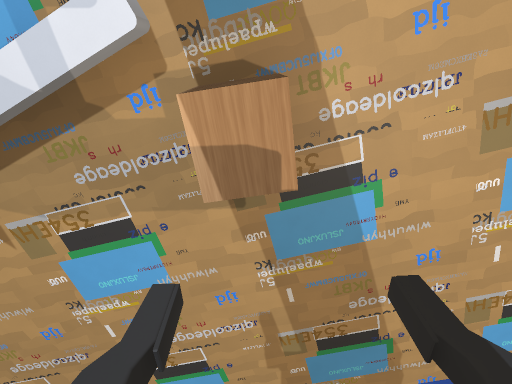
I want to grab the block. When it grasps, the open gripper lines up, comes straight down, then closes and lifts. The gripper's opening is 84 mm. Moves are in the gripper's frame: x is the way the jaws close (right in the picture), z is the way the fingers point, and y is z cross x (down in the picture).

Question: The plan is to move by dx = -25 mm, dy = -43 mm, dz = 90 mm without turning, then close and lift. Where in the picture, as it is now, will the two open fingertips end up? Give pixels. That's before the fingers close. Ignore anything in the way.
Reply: (165, 136) and (296, 131)

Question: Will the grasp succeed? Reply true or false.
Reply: true
